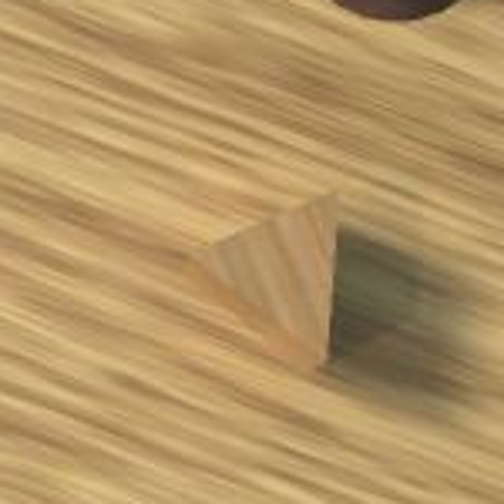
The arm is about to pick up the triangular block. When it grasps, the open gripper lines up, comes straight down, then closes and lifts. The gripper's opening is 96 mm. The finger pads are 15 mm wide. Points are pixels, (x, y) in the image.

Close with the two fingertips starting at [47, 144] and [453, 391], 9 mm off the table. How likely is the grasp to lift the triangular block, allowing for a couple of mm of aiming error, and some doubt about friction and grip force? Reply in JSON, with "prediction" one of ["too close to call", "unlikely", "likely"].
{"prediction": "too close to call"}
